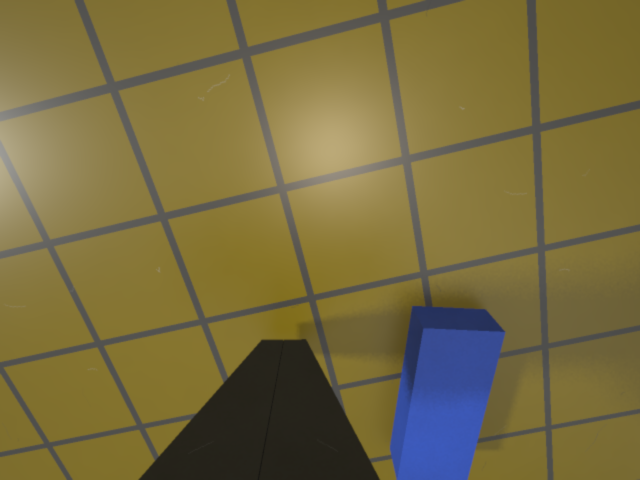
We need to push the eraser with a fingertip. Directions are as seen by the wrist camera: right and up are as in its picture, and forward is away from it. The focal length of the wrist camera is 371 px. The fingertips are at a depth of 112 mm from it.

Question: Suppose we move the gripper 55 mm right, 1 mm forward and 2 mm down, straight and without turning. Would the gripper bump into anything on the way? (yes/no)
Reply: yes

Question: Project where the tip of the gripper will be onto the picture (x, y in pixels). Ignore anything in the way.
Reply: (464, 360)

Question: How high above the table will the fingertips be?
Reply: 7 mm
